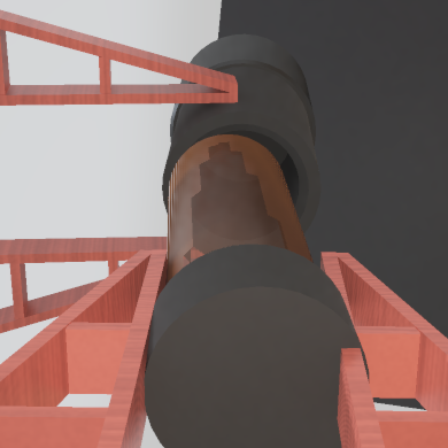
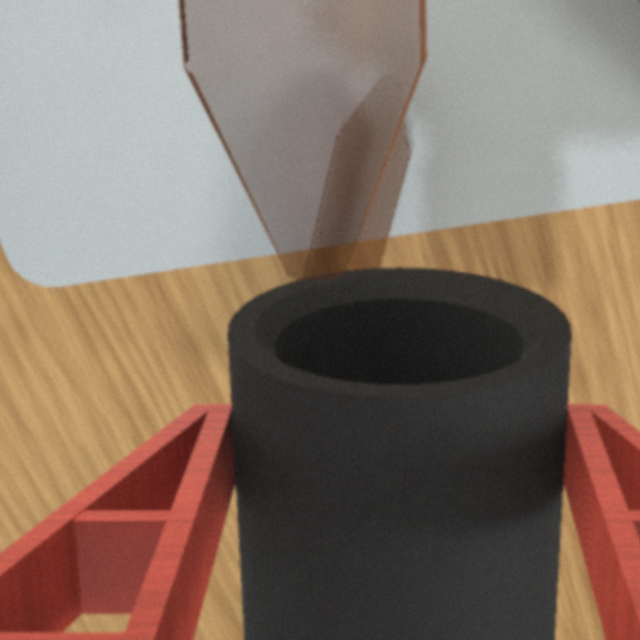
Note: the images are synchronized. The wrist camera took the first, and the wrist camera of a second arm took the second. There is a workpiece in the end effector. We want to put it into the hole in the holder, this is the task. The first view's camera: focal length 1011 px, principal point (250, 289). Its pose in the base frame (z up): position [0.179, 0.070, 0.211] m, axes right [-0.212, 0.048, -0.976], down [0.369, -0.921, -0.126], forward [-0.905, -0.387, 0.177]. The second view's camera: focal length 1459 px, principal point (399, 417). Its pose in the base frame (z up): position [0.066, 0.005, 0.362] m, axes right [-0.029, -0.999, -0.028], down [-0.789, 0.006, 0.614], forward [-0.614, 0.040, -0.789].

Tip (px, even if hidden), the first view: (223, 163)
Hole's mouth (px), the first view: (241, 189)
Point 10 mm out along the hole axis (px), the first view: (241, 206)
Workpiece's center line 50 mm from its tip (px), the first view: (237, 256)
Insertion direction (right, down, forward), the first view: [0.00, -0.41, 0.91]
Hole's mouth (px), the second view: (399, 325)
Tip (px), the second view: (316, 272)
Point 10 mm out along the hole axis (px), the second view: (399, 221)
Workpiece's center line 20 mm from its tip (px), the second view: (304, 39)
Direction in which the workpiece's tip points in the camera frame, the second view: [0.03, 0.93, 0.37]
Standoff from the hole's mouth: 6.5 mm
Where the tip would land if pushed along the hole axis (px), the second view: (318, 340)
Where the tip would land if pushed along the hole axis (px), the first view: (223, 153)
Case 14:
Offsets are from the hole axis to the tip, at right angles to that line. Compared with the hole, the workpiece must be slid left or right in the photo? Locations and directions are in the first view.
Right
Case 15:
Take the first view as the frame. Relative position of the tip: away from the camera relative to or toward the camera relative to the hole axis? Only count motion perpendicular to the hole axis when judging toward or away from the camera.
Toward
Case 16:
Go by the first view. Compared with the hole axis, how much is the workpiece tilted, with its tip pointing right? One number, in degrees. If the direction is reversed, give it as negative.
-4
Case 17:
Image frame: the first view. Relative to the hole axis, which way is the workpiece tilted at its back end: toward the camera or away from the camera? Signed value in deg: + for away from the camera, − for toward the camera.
-2
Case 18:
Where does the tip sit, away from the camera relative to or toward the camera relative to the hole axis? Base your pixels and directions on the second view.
Toward
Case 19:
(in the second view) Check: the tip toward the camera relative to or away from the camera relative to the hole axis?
Toward
